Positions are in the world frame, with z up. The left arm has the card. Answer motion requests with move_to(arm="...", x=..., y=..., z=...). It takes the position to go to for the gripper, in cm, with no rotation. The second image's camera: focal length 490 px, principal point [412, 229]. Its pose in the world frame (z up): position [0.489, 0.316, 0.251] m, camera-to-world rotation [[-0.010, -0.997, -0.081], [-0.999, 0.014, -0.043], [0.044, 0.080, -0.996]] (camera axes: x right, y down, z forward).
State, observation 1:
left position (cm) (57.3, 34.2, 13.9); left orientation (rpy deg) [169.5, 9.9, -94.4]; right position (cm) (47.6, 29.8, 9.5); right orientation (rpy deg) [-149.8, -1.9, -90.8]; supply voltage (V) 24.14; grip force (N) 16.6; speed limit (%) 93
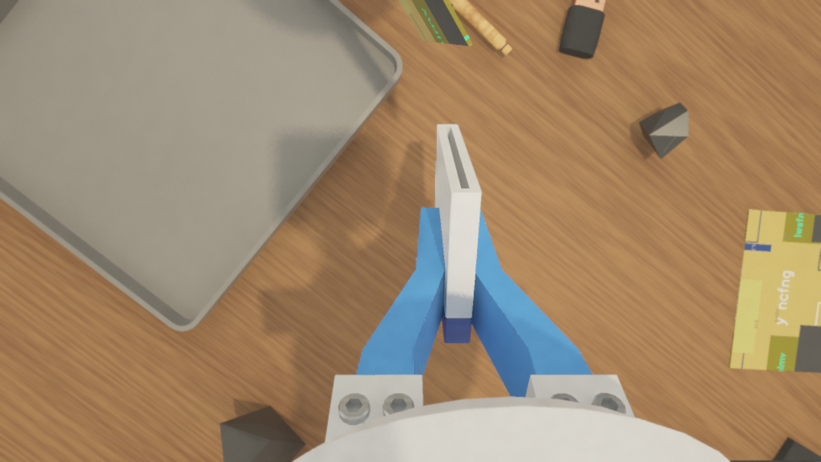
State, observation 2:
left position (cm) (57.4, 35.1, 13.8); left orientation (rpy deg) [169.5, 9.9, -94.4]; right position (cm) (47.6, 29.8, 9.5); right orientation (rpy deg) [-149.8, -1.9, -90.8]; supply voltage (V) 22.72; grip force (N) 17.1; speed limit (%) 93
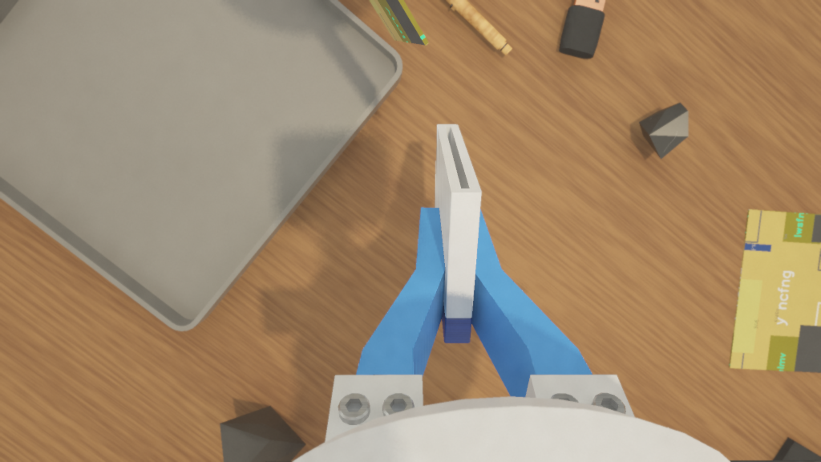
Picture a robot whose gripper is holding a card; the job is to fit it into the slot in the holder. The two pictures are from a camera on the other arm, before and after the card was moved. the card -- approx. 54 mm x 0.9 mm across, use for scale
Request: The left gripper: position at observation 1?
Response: (57.3, 34.2, 13.9)
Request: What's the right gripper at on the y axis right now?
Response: 29.8 cm
